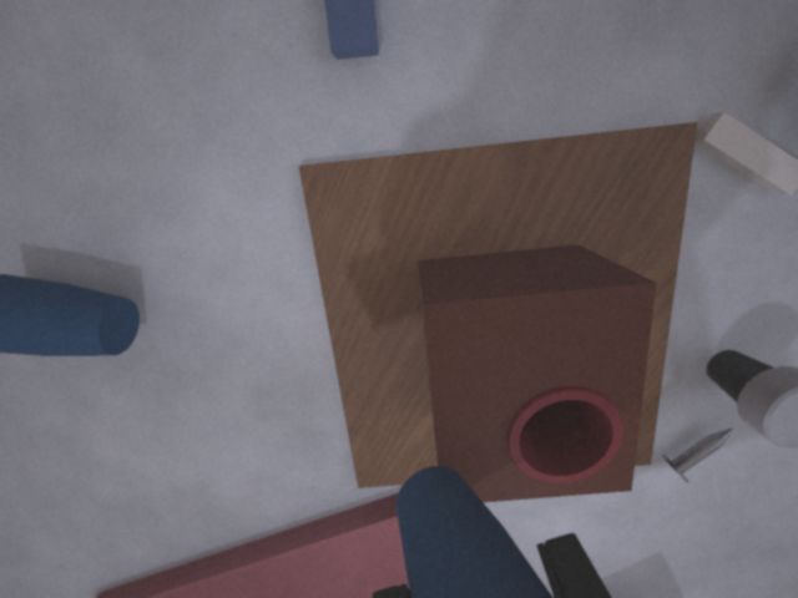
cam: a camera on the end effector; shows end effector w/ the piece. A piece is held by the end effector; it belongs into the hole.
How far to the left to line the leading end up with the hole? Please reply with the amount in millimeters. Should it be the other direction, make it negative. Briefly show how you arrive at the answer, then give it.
Leading end at (430, 497), hole at (565, 439)
Gap along the axis ≈ 4.3 mm
Pushed straight in, it lands at (430, 485)
Its miss has a component of 143.4 px to the left
Scale that way ≈ 3.4 px/mm
Offset = 143.4 / 3.4 = 42.2 mm
So: -42.2
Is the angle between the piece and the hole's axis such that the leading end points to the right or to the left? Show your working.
Leading end at (430, 497)
20 mm back along its center line: (458, 557)
If it were straight, that would be at (436, 565)
The difference has a component of 23.1 px to the right
At about 4.05 px/mm, that's 23.1 / 4.05 = 5.7 mm
Its rear end leans asin(5.7 / 20) = 17° that way, so its leading end points to the left
So: left
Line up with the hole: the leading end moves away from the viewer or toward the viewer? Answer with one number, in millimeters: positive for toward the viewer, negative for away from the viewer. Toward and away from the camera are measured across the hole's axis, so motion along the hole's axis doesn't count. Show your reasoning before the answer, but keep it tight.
Leading end at (430, 497), hole at (565, 439)
Gap along the axis ≈ 4.3 mm
Pushed straight in, it lands at (430, 485)
Its miss has a component of 12.1 px away from the viewer
Scale that way ≈ 2.68 px/mm
Offset = 12.1 / 2.68 = 4.5 mm
So: 4.5
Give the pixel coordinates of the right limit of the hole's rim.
(612, 427)
